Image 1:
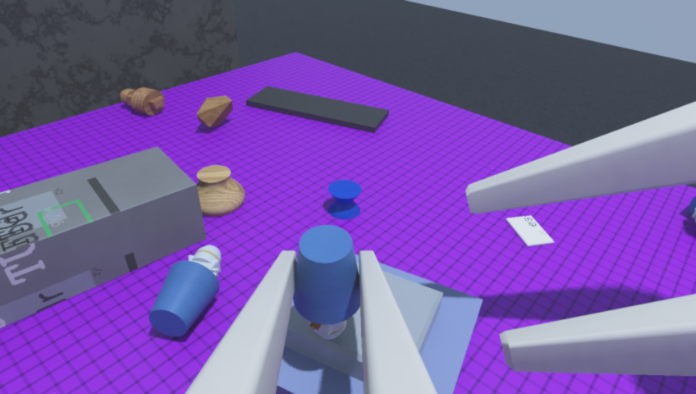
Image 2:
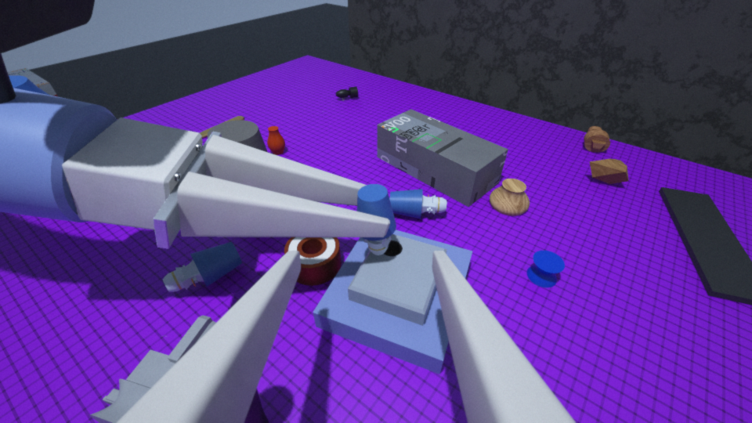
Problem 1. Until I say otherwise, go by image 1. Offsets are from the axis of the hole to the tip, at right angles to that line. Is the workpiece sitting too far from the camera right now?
No
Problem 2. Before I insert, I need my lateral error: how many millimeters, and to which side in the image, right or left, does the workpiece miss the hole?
1.7 mm, right
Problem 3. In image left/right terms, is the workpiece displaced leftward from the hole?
No
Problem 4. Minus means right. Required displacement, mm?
1.7 mm
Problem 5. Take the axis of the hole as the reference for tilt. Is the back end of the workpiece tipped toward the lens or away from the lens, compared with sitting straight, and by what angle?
Toward the lens, 4°
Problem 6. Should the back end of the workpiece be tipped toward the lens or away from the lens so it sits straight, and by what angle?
Away from the lens, 4°
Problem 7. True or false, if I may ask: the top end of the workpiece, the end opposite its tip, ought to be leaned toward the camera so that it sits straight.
False
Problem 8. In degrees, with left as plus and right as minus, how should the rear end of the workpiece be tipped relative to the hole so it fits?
-2°
